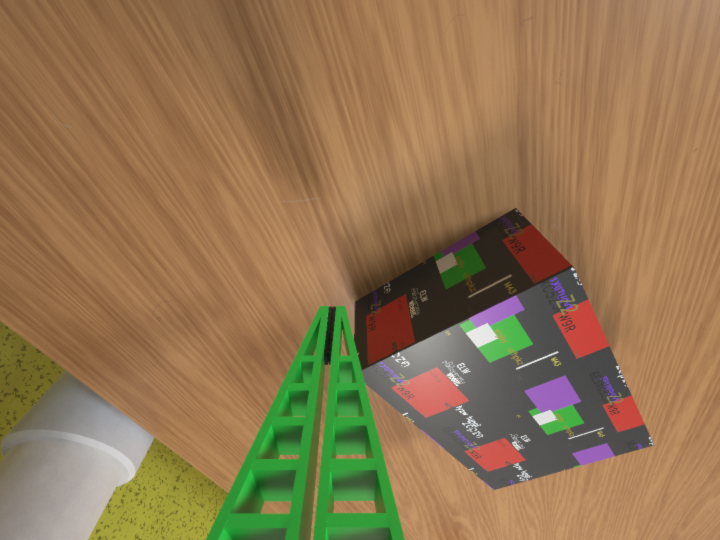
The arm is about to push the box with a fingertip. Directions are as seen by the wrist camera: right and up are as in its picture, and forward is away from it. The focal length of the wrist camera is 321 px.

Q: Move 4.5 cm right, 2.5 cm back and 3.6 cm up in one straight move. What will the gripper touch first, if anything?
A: Nothing

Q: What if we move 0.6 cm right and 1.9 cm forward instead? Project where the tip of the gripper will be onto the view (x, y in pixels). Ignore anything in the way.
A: (350, 305)

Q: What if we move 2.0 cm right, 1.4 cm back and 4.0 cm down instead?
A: (388, 431)
